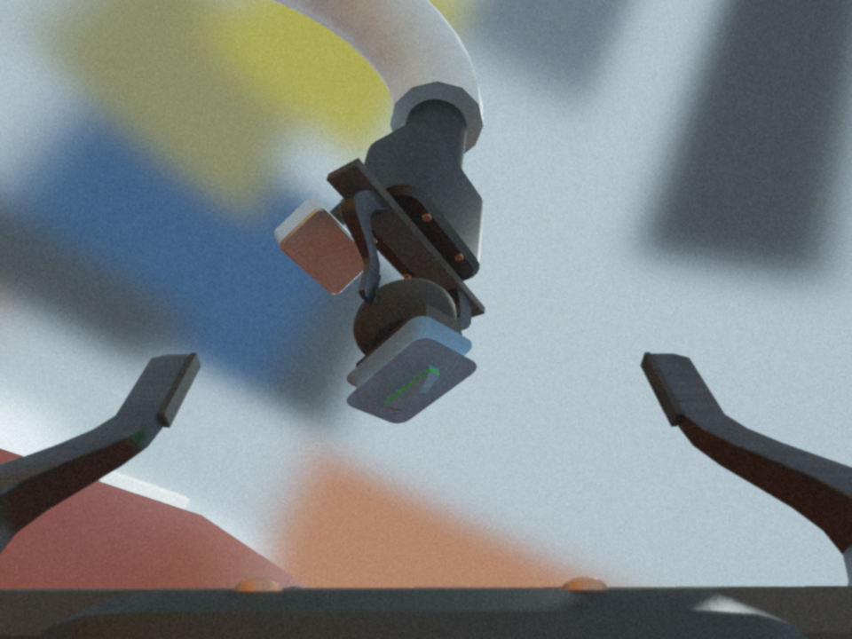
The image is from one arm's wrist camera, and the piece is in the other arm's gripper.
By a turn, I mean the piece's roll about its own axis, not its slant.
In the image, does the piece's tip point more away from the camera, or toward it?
toward

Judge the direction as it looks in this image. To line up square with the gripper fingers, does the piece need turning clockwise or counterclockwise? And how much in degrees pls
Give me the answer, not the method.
15° clockwise

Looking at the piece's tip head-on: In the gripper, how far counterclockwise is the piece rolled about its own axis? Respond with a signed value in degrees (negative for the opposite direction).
+15
